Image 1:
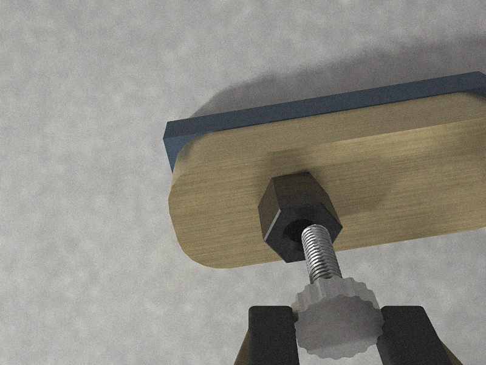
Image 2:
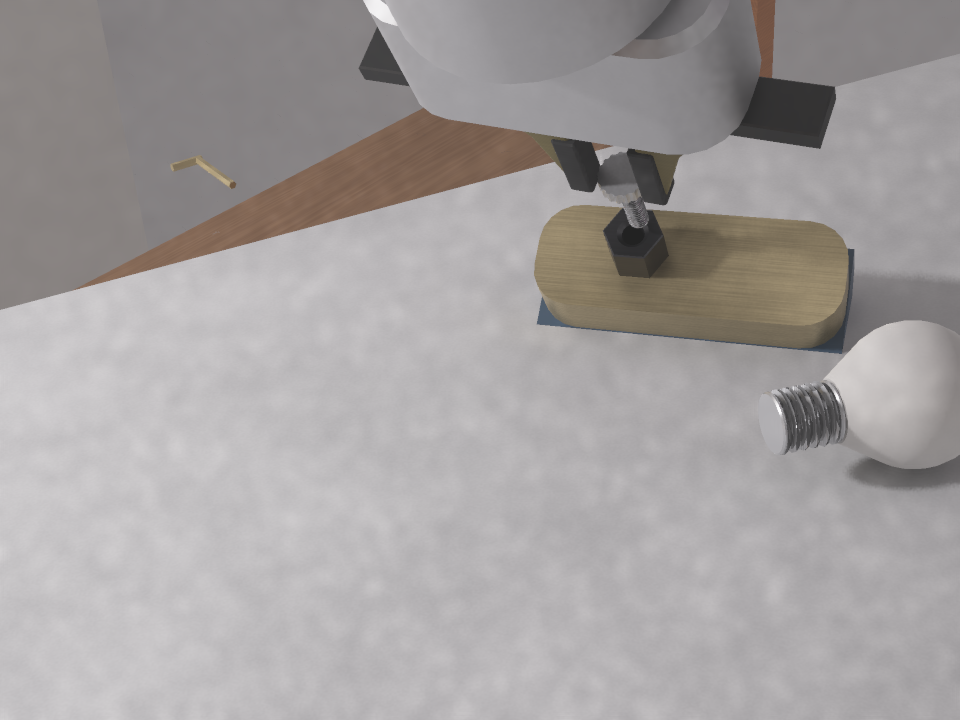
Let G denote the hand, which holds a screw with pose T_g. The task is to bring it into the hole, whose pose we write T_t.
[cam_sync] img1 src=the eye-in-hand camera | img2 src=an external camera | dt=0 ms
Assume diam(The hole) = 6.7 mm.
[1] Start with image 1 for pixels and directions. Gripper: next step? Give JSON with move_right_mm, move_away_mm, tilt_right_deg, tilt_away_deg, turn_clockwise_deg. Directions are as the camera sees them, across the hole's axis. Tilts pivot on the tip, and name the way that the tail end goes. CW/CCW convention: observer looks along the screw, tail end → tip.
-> {"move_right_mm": -2.4, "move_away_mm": 2.0, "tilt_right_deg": 3, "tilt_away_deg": 4, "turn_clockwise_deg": 0}
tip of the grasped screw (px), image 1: (315, 235)
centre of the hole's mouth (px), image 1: (303, 234)
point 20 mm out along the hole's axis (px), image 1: (324, 302)
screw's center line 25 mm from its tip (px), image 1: (338, 327)
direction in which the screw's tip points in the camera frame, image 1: [0.00, -0.47, 0.88]
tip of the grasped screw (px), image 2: (639, 219)
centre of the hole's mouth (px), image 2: (632, 232)
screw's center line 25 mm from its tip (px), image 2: (622, 174)
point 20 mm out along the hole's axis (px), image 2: (623, 200)
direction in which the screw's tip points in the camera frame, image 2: [0.27, 0.42, 0.87]
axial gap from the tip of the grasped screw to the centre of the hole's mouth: 3.7 mm
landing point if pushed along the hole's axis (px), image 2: (640, 225)
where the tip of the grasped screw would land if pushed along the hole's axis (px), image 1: (311, 224)
